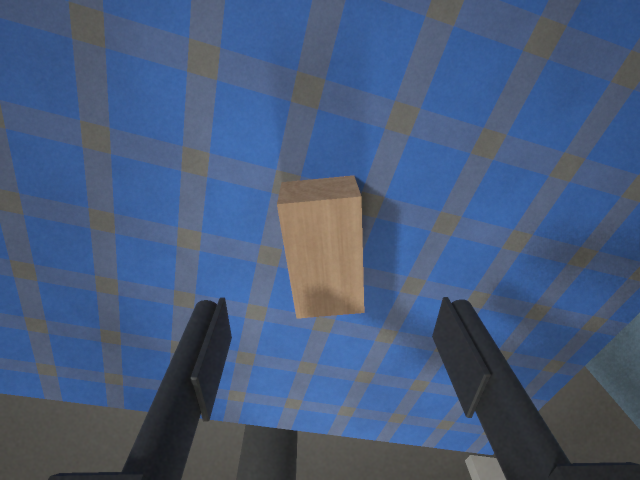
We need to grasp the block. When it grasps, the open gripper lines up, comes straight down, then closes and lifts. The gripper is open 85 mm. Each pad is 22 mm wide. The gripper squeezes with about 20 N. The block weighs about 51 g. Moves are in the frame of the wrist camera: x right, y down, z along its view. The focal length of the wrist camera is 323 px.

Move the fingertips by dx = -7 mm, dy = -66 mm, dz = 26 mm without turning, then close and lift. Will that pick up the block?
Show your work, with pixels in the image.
Open fingertips: (230, 168) and (403, 170)
Their height above the table: 15 mm
Way in: clear.
The fingers overlap it by 14 mm from their tips.
They meet a corner or a slope.
That's too steep for friction to hold.
Answer: No.
